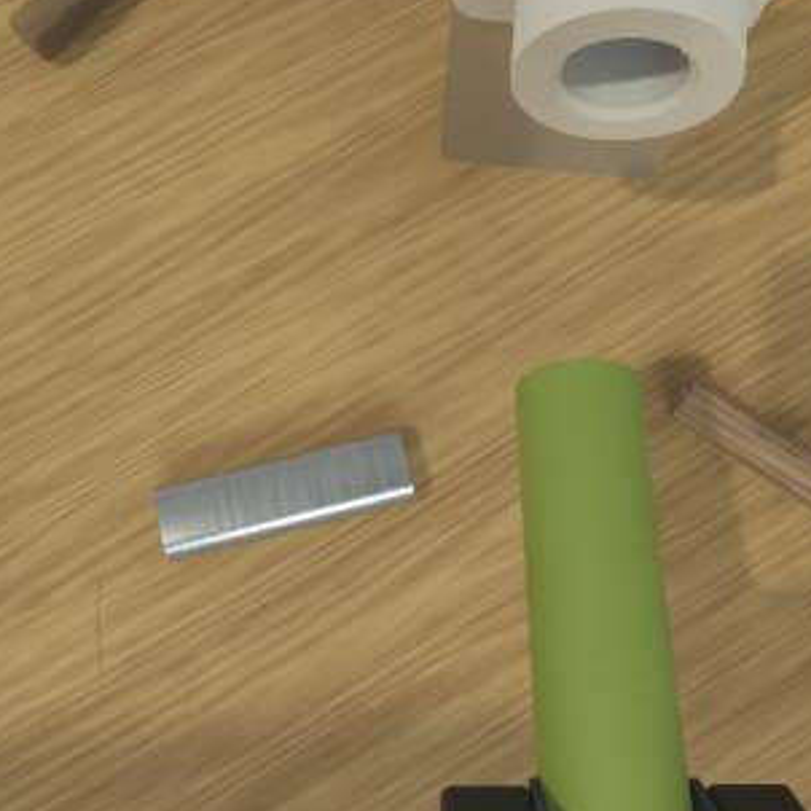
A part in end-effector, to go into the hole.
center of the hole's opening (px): (623, 82)
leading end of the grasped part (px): (576, 386)
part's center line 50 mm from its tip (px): (607, 734)
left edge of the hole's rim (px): (559, 83)
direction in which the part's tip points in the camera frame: [-0.01, -0.92, 0.39]
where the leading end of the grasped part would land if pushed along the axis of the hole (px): (595, 100)
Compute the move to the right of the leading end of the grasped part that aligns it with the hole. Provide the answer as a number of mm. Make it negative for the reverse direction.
4
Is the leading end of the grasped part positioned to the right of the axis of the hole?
no
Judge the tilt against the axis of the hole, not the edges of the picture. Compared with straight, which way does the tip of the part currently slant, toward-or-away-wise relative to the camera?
Away from the camera
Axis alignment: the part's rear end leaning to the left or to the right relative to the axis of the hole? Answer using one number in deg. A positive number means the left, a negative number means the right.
-8.1
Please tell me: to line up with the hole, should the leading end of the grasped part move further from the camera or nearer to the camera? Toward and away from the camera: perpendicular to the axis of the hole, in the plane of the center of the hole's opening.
nearer
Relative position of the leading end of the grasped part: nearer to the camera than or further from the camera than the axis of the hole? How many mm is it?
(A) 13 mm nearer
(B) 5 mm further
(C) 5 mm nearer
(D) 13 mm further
B
